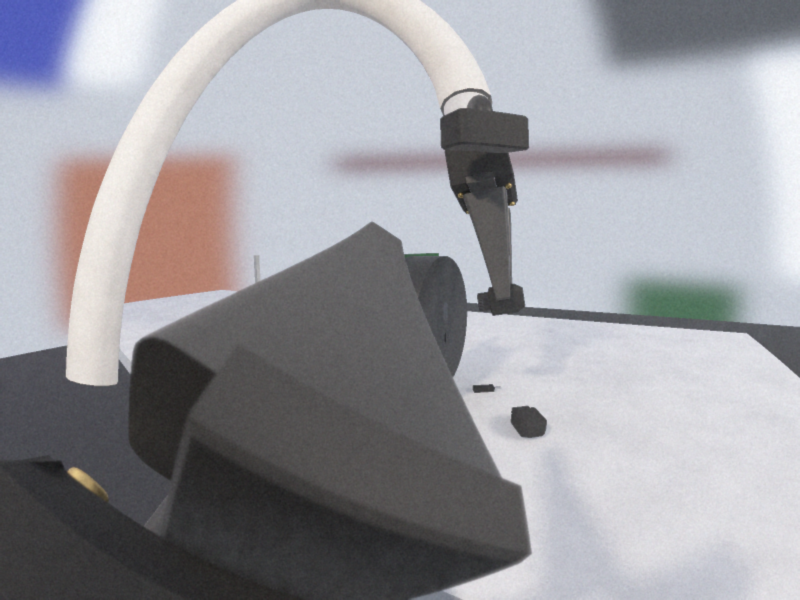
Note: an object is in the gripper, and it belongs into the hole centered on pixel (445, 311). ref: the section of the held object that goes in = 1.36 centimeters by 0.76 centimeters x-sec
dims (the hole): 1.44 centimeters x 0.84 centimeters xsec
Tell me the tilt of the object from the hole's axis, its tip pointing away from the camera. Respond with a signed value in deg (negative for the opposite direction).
-9
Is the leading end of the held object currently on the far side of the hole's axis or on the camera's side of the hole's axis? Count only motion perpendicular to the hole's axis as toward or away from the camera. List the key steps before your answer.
Tip at (478, 303), hole at (445, 311)
Gap along the axis ≈ 29.8 mm
Pushed straight in, it lands at (441, 301)
Its miss has a component of 4.0 px towards the camera
Scale that way ≈ 0.48 px/mm
Offset = 4.0 / 0.48 = 8.3 mm
So: camera's side
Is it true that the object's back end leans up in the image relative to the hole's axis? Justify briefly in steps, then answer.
Tip at (478, 303)
30 mm back along its center line: (518, 297)
If it were straight, that would be at (518, 305)
The difference has a component of 8.2 px up in the image
At about 1.39 px/mm, that's 8.2 / 1.39 = 5.9 mm
Its back end leans asin(5.9 / 30) = 11° that way, so its tip points down in the image
So: yes
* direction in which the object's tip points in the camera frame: [-0.93, 0.15, 0.34]
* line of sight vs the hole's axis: 68 degrees
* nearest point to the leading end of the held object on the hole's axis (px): (481, 314)
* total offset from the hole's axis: 11.4 mm
